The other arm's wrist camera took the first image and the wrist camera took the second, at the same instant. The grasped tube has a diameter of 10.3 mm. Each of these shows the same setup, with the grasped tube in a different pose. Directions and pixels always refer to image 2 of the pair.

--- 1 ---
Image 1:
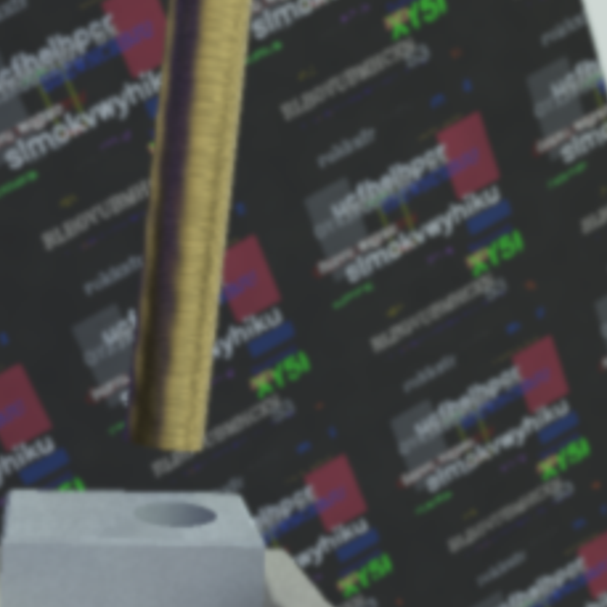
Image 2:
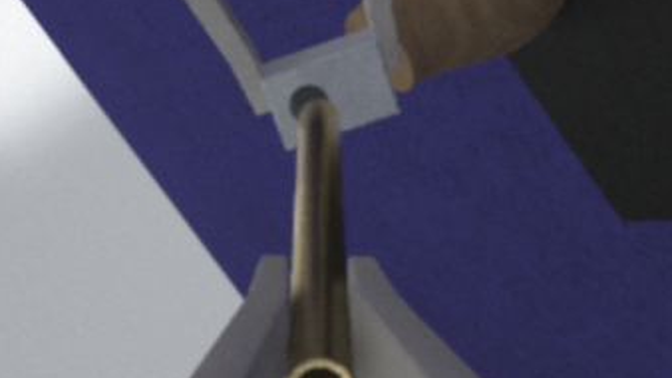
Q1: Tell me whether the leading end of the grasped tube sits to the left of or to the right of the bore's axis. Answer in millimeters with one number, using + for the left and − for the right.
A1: -2
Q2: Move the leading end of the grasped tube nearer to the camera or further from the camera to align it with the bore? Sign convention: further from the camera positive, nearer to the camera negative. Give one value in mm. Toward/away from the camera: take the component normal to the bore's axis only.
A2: -1
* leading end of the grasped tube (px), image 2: [319, 118]
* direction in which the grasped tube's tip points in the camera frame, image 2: [0.02, -0.43, 0.90]

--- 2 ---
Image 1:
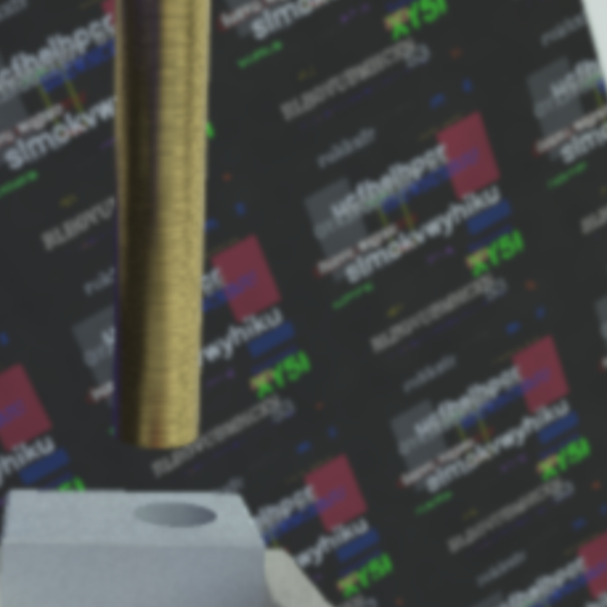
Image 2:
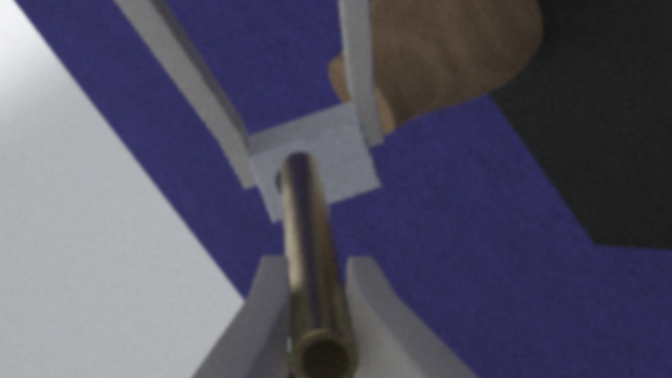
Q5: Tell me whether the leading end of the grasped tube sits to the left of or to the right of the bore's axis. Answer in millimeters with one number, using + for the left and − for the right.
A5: -2
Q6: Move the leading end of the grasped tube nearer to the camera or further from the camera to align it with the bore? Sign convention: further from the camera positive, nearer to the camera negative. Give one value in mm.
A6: +8
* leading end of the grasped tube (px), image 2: [300, 170]
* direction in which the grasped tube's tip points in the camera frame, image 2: [-0.03, -0.25, 0.97]

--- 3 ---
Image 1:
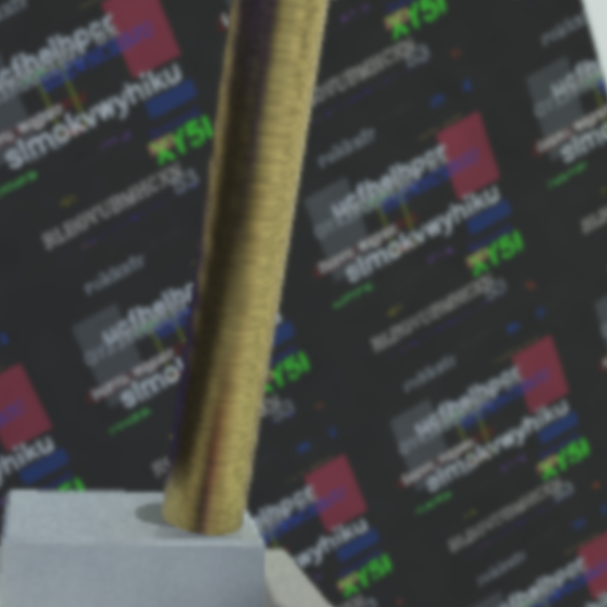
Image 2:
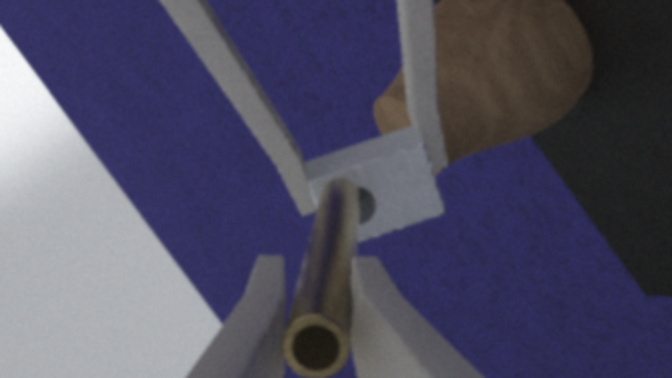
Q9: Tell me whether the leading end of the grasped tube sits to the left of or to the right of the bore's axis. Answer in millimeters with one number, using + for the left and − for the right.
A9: +3
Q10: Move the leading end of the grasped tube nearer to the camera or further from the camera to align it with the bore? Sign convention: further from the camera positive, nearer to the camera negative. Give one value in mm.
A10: +4
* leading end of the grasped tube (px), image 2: [340, 197]
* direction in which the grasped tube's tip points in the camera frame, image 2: [0.09, -0.16, 0.98]

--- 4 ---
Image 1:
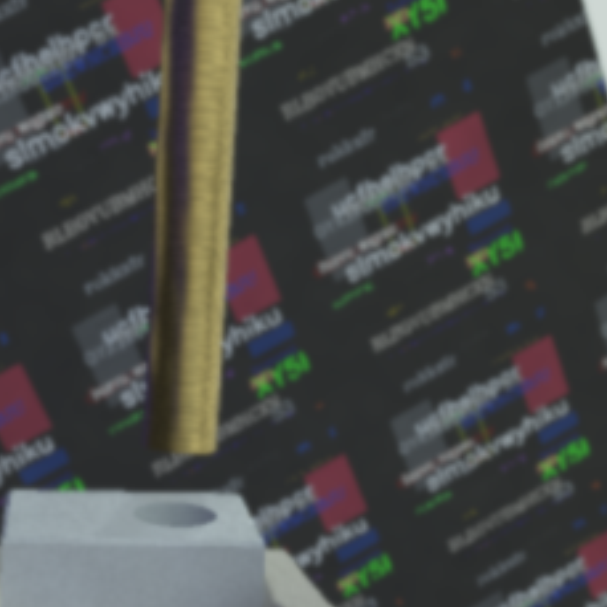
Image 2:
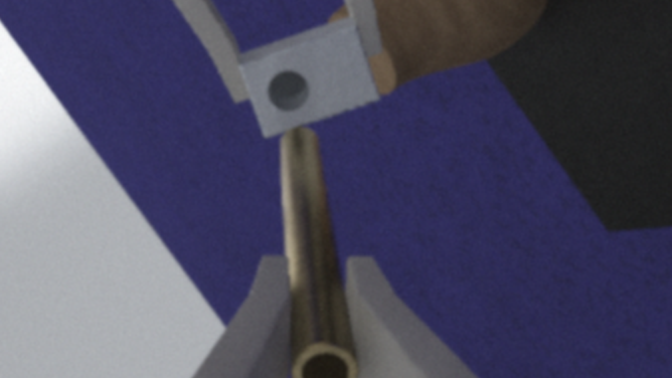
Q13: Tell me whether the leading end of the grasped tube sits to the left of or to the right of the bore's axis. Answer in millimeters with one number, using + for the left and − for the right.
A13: -3
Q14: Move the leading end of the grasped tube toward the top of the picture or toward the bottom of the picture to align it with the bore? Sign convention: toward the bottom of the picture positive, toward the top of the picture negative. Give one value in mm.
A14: -13
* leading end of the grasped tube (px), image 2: [299, 145]
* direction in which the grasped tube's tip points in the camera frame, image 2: [-0.03, -0.34, 0.94]

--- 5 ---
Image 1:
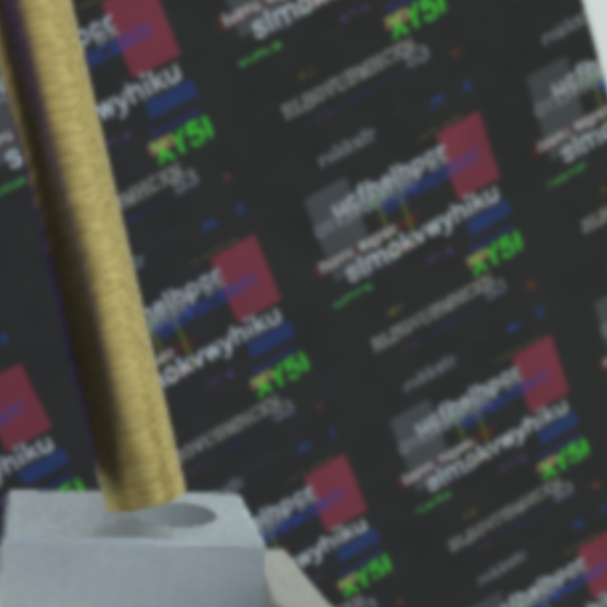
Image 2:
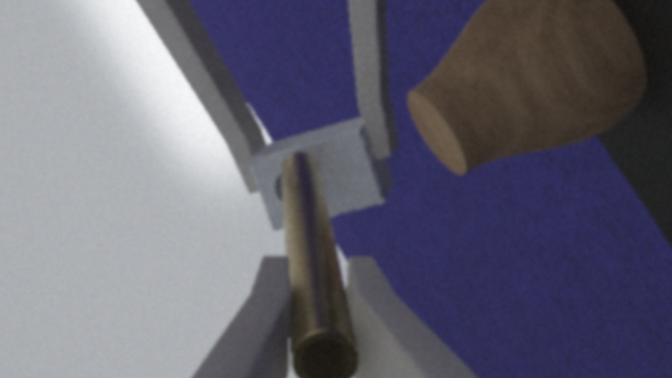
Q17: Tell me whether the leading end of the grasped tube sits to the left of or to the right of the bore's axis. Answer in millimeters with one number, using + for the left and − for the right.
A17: -2
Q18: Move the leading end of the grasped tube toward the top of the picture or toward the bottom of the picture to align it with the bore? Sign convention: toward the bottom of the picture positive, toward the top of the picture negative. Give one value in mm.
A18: +6
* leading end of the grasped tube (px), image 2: [300, 170]
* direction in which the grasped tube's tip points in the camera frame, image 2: [-0.03, -0.25, 0.97]
